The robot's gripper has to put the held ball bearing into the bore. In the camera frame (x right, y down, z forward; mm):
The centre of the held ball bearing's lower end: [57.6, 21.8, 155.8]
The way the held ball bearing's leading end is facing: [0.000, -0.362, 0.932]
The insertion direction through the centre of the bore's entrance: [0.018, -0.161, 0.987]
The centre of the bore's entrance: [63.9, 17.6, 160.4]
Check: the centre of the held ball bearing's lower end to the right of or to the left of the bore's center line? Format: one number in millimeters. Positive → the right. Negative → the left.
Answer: -6

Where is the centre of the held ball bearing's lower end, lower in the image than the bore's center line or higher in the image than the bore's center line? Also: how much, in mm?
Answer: lower, 3 mm

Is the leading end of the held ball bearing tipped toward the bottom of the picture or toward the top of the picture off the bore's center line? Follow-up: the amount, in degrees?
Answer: up, 12 degrees

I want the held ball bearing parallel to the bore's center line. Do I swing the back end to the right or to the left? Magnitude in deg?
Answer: left, 1 degree
